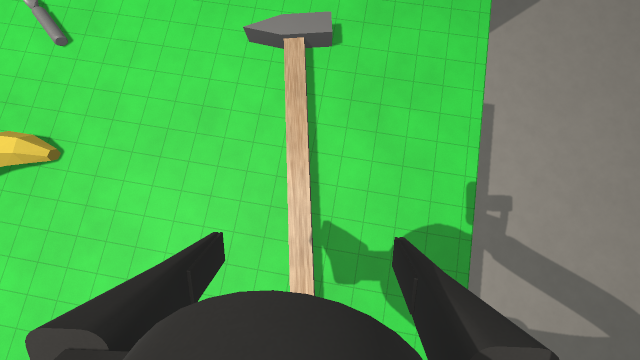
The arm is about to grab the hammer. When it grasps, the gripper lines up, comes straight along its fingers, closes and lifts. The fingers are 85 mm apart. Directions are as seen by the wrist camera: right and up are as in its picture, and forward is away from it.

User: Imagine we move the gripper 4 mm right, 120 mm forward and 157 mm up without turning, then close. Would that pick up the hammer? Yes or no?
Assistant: Yes

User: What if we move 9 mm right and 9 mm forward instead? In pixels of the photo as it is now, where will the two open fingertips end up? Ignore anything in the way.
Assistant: [246, 242] and [404, 246]

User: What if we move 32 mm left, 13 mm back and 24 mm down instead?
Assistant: [143, 306] and [328, 312]

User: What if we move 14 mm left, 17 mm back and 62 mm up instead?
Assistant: [181, 117] and [372, 120]

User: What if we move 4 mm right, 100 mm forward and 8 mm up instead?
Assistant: [268, 209] and [366, 211]
